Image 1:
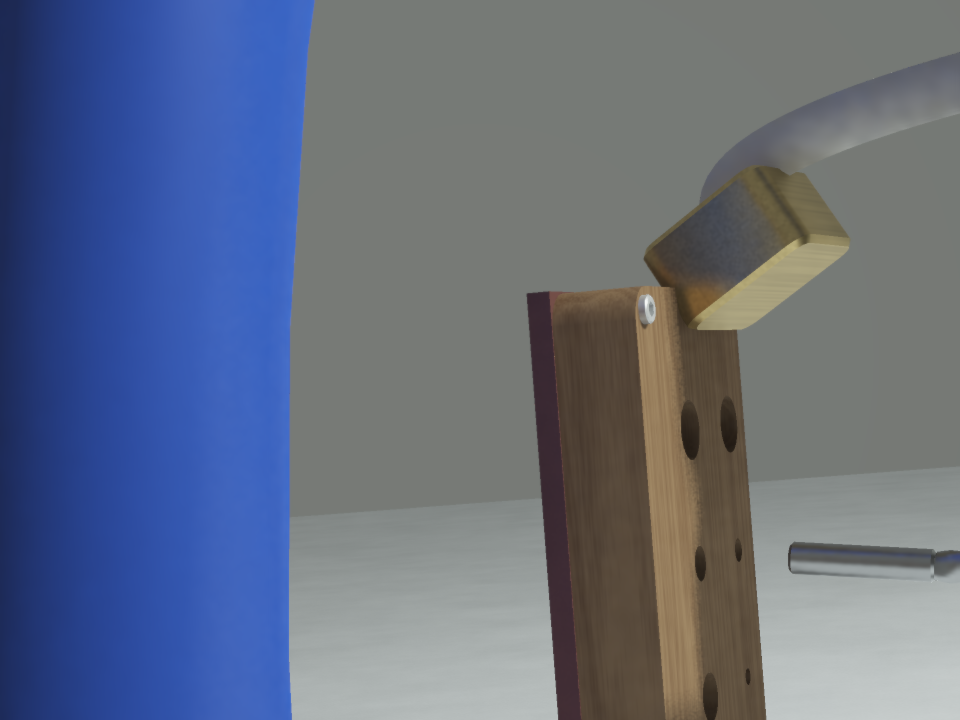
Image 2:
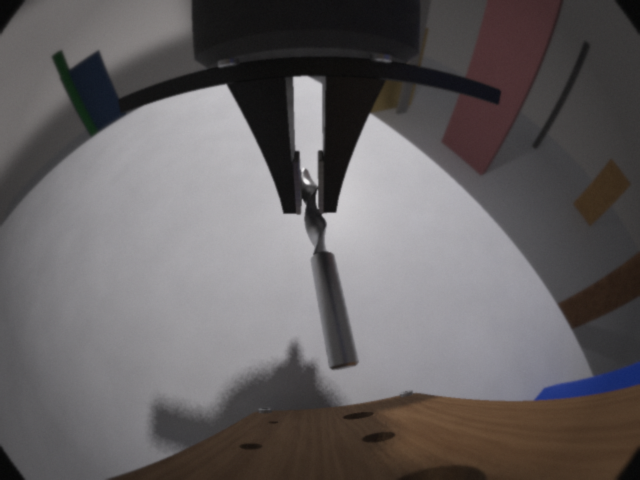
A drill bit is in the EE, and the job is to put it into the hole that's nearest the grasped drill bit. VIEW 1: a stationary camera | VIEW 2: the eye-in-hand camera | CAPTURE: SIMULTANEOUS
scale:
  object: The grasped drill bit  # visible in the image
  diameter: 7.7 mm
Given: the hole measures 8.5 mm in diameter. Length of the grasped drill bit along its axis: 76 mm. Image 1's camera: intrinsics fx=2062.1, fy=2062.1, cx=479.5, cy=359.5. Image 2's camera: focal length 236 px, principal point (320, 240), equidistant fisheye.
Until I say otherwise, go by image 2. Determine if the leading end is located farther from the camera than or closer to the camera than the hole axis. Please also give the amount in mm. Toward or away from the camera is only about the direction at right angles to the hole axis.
Closer, 1.0 mm
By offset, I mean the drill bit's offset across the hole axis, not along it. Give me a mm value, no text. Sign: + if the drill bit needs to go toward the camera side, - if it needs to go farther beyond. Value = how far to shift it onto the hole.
-1.0
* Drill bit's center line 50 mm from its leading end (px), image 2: (314, 218)
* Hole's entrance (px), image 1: (700, 563)
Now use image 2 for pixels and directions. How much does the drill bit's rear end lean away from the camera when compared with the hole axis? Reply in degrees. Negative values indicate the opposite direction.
5.0
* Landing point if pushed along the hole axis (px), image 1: (708, 560)
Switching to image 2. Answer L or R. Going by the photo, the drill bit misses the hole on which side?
L
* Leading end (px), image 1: (790, 557)
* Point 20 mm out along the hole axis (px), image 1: (781, 560)
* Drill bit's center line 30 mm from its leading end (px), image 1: (918, 564)
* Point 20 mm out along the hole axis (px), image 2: (369, 365)
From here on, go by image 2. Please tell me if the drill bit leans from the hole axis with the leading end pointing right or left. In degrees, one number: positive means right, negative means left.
4.5
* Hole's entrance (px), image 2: (378, 437)
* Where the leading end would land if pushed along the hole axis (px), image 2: (353, 441)
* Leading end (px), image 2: (344, 367)
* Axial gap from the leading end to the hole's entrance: 20.4 mm
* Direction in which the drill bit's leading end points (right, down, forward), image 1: [-0.94, -0.02, 0.34]
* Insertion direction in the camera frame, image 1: [-0.91, 0.07, 0.40]
